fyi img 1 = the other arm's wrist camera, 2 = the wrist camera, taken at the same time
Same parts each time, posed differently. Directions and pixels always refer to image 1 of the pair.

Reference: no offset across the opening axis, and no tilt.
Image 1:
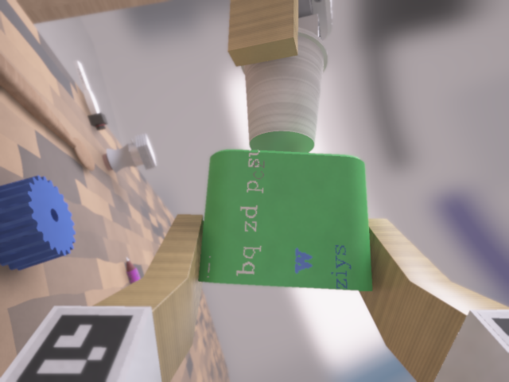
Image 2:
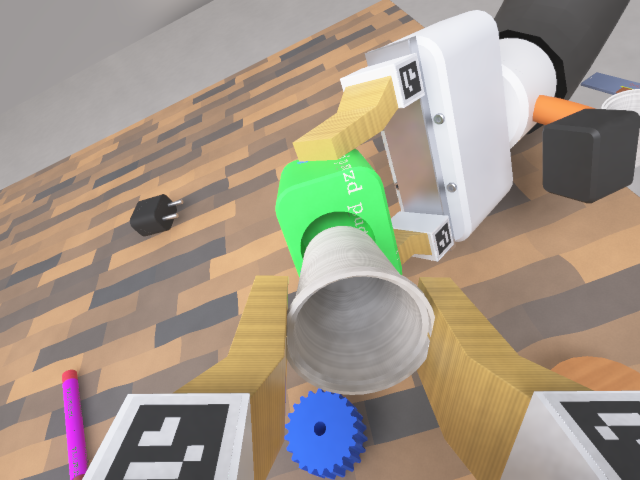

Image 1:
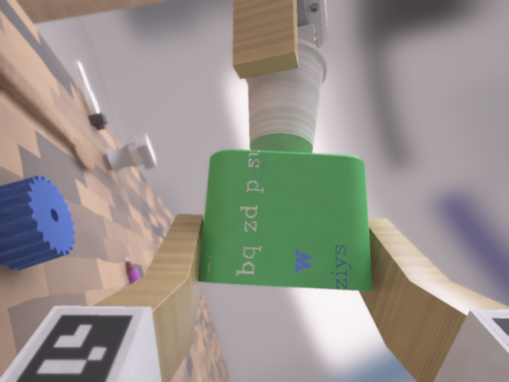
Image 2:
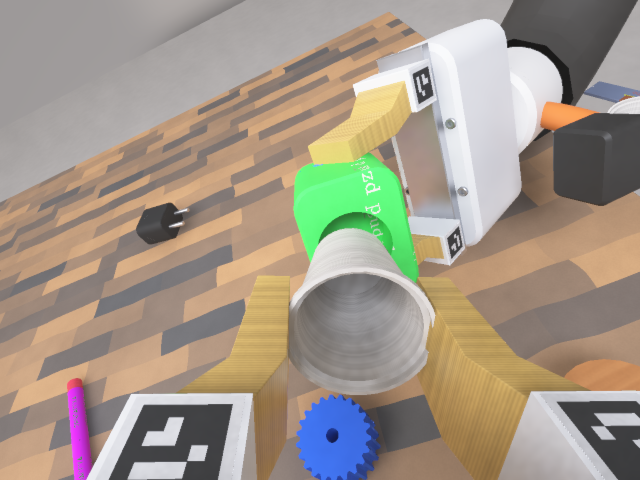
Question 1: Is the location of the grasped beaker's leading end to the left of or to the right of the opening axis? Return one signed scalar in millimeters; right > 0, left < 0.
-0.2
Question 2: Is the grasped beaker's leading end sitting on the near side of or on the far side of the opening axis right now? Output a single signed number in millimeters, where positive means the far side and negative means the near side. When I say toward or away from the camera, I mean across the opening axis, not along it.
3.3
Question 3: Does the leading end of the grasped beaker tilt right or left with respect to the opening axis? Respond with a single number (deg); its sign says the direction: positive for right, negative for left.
-1
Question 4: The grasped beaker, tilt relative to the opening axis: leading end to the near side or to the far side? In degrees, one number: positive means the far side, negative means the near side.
-4
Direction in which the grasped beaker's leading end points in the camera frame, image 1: [-0.08, 0.94, -0.34]

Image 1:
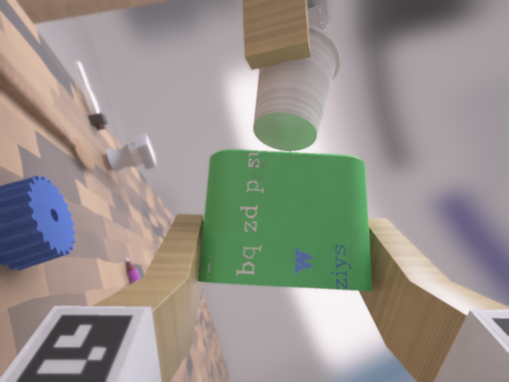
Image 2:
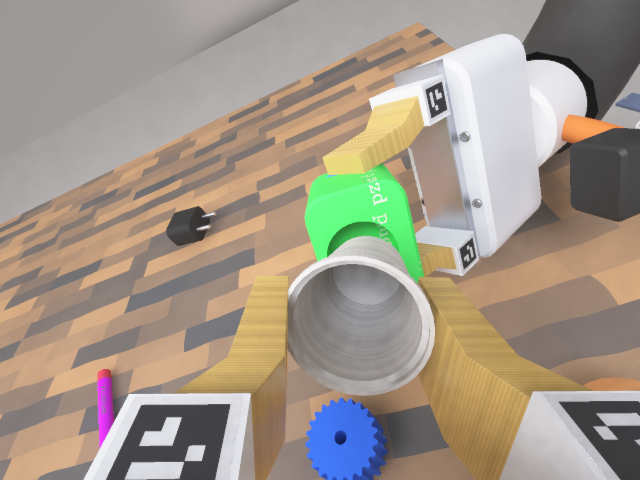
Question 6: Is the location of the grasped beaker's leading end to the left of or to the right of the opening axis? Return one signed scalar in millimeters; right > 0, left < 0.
0.9
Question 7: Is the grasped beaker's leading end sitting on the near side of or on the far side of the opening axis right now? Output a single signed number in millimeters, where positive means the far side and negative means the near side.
-0.2
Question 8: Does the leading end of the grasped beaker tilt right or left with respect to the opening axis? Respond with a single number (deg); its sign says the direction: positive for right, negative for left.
-8
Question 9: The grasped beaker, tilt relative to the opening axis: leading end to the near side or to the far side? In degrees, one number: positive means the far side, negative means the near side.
-9
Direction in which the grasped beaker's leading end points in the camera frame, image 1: [-0.20, 0.90, -0.40]

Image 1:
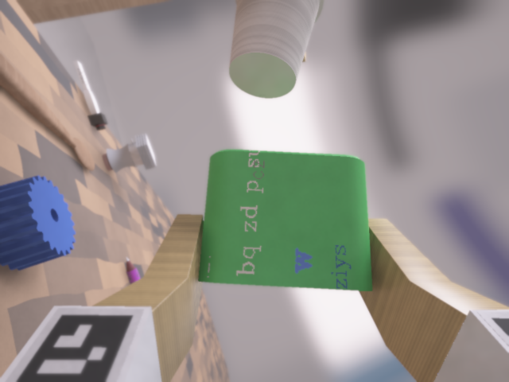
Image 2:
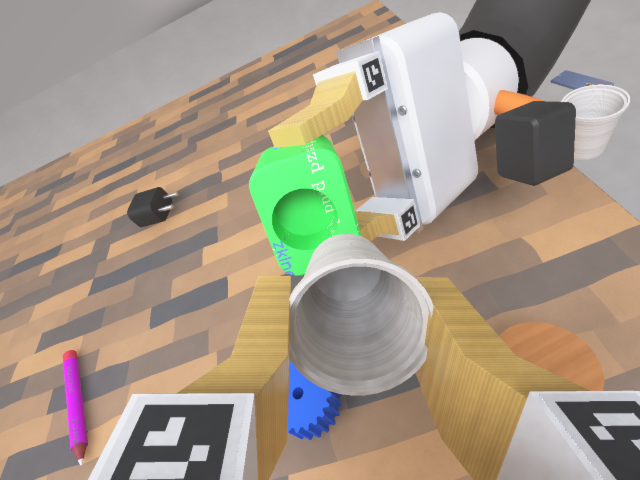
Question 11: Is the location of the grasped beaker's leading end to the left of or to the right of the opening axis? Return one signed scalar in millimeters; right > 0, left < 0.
-7.9
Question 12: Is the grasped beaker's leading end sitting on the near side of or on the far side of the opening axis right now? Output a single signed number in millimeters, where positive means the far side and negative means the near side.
-11.3
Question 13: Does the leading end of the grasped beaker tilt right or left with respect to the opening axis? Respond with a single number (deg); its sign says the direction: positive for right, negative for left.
-8
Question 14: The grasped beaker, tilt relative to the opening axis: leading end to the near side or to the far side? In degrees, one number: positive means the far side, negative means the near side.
-1
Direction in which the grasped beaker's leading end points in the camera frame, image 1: [-0.19, 0.94, -0.28]
